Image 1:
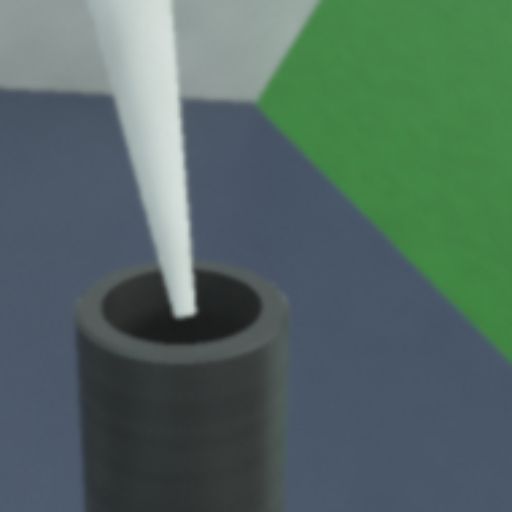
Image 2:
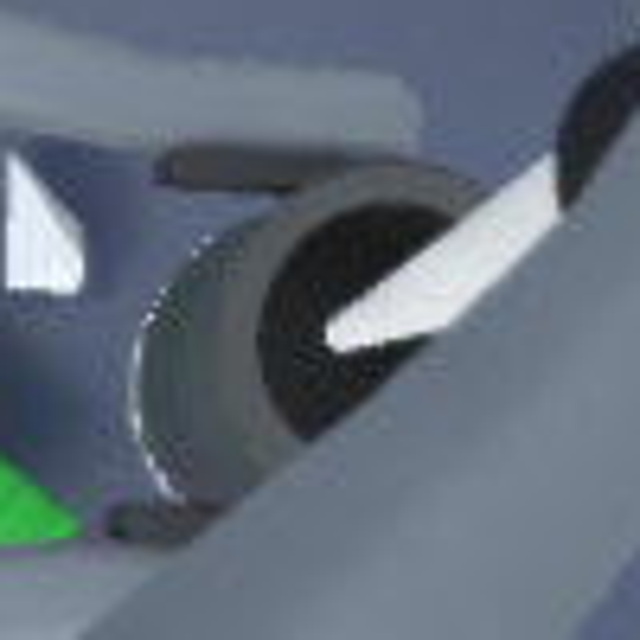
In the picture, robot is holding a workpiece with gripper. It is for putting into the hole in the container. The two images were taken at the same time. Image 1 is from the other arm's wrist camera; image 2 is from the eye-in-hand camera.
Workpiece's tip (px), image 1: (184, 314)
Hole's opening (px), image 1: (181, 305)
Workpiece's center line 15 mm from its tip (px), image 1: (154, 140)
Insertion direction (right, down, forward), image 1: [0.01, 0.89, 0.45]
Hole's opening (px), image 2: (385, 331)
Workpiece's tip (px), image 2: (340, 334)
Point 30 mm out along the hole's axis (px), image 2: (444, 304)
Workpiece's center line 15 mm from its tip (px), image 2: (459, 278)
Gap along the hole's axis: 0 mm
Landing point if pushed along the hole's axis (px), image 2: (339, 334)
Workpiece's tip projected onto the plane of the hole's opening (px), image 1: (185, 318)
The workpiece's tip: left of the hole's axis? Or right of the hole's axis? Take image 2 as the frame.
Left
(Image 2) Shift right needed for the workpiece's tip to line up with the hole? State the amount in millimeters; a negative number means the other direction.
+3
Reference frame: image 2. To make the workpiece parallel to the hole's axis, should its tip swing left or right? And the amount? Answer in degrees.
19 degrees right
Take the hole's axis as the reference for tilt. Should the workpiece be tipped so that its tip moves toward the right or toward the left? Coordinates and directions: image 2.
Its tip should move toward the right.
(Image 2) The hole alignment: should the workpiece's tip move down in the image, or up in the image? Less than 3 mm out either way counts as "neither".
neither
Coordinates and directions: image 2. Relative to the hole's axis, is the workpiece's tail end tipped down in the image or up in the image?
Up
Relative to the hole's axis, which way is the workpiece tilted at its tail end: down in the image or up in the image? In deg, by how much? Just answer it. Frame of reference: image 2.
9 degrees up
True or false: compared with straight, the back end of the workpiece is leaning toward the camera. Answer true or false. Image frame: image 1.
false
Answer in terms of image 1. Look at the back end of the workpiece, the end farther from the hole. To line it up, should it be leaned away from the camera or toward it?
Toward it
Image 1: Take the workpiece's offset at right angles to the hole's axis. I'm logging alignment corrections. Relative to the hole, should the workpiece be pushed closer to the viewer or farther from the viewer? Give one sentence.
It should be pushed farther from the viewer.
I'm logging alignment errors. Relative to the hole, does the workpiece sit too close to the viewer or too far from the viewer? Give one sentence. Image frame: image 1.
It sits too close to the viewer.
